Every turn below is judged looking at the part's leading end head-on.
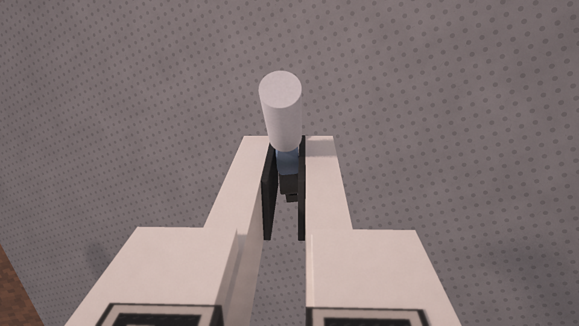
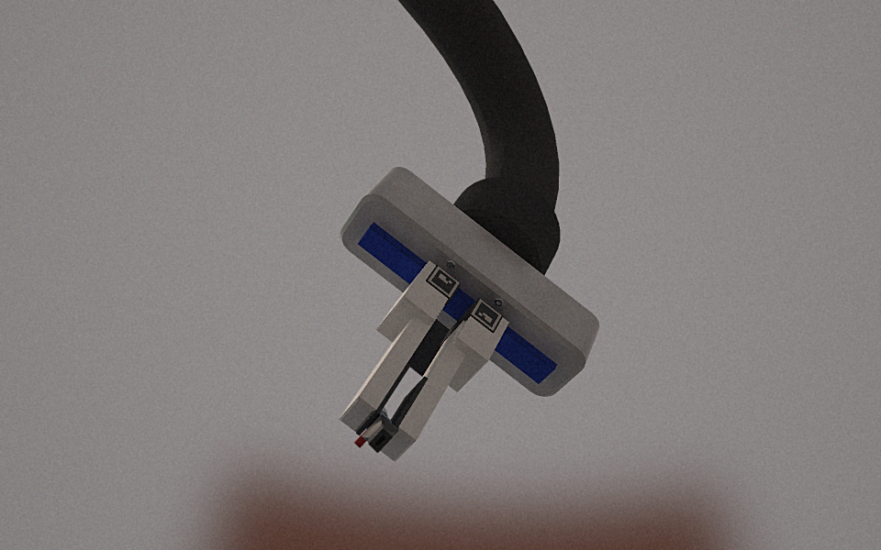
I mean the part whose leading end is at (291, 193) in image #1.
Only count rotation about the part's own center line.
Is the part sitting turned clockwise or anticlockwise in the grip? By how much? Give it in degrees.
clockwise, 6 degrees
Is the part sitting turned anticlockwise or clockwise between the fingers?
clockwise
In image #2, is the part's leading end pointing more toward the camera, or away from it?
toward
